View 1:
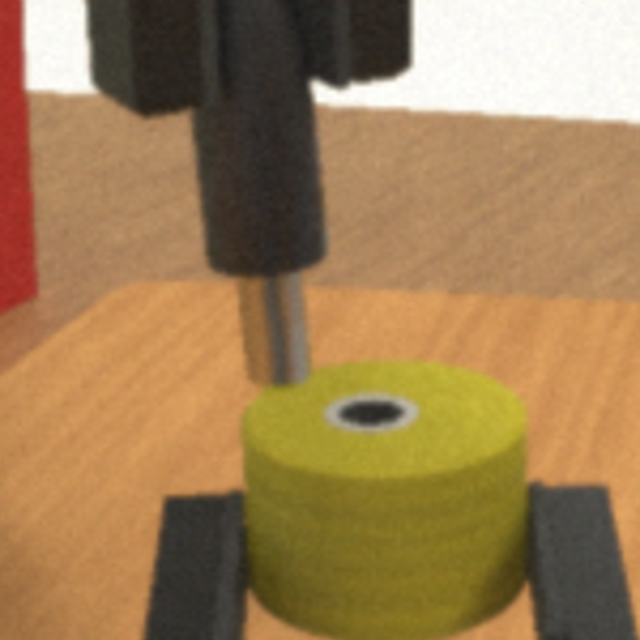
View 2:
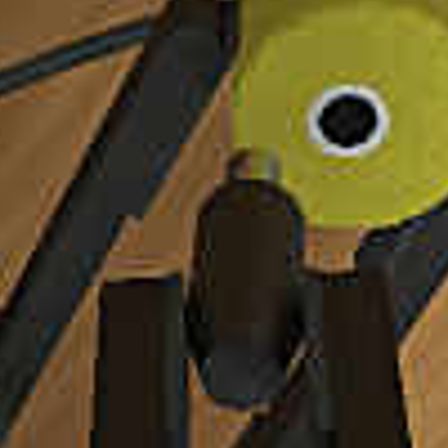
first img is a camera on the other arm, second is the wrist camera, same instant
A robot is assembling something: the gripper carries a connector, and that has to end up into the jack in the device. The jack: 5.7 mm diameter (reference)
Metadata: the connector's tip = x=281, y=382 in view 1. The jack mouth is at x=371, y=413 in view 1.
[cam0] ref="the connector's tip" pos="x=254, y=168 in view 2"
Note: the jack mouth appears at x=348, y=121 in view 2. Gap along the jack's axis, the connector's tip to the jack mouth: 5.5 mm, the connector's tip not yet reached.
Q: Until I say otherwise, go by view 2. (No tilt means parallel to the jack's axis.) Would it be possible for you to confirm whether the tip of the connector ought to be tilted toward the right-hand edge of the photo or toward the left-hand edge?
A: It ought to be tilted toward the left-hand edge.
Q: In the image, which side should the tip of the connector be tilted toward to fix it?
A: Left
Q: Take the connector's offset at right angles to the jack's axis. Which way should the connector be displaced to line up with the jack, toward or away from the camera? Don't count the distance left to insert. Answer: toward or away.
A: toward
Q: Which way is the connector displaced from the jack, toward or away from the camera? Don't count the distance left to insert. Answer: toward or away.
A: away
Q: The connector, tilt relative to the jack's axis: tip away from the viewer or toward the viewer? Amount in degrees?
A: Away, 1°
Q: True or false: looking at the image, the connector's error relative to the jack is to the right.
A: False
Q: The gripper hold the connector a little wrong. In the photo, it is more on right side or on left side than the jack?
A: Left side
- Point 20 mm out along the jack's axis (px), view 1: x=365, y=189
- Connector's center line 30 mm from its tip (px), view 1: x=244, y=25
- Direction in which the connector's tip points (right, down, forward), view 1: [0.07, 0.93, 0.37]
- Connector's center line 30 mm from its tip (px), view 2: x=243, y=342
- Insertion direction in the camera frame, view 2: [-0.04, -0.49, 0.87]
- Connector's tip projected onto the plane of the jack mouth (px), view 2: x=253, y=140
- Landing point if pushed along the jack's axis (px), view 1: x=283, y=443
